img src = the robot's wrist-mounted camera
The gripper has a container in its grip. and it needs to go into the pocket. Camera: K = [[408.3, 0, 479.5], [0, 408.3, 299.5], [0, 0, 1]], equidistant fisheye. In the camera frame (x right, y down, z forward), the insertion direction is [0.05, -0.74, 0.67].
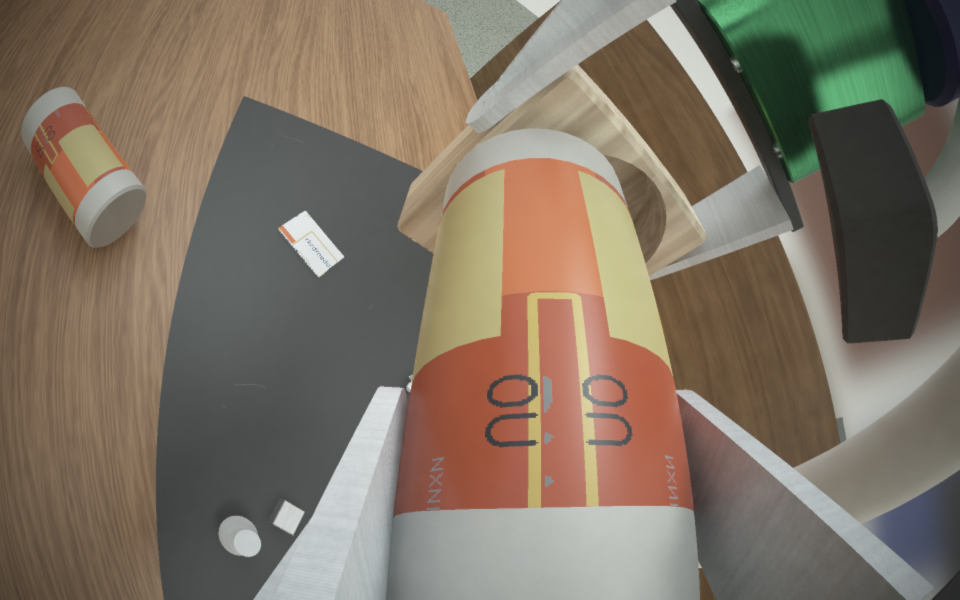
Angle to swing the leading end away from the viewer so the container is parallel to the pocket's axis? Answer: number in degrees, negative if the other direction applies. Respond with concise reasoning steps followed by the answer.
If it were straight, the container would be seen about 35° from end-on
It's seen about 38° from end-on
Its back end leans 38 - 35 = 3° away from the viewer, so its leading end points toward the viewer
=> 3
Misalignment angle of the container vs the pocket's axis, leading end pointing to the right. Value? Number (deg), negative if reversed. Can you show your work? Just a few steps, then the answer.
Leading end at (533, 203)
50 mm back along its center line: (540, 334)
If it were straight, that would be at (542, 327)
The difference has a component of 3.9 px to the left
At about 4.23 px/mm, that's 3.9 / 4.23 = 0.9 mm
Its back end leans asin(0.9 / 50) = 1° that way, so its leading end points to the right
=> 1
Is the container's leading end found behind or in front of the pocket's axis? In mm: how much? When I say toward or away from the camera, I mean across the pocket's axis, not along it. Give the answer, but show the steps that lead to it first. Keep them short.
Leading end at (533, 203), pocket at (582, 231)
Gap along the axis ≈ 1.6 mm
Pushed straight in, it lands at (533, 200)
Its miss has a component of 38.4 px toward the viewer
Scale that way ≈ 2.39 px/mm
Offset = 38.4 / 2.39 = 16.1 mm
=> In front, 16.1 mm
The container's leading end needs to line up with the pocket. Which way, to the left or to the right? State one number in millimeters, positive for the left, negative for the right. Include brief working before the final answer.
Leading end at (533, 203), pocket at (582, 231)
Gap along the axis ≈ 1.6 mm
Pushed straight in, it lands at (533, 200)
Its miss has a component of 43.1 px to the left
Scale that way ≈ 2.98 px/mm
Offset = 43.1 / 2.98 = 14.5 mm
=> -14.5
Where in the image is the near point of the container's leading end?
(517, 133)
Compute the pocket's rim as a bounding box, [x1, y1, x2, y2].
[494, 154, 665, 291]
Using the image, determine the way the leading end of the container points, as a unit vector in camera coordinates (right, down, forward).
[0.05, -0.78, 0.62]
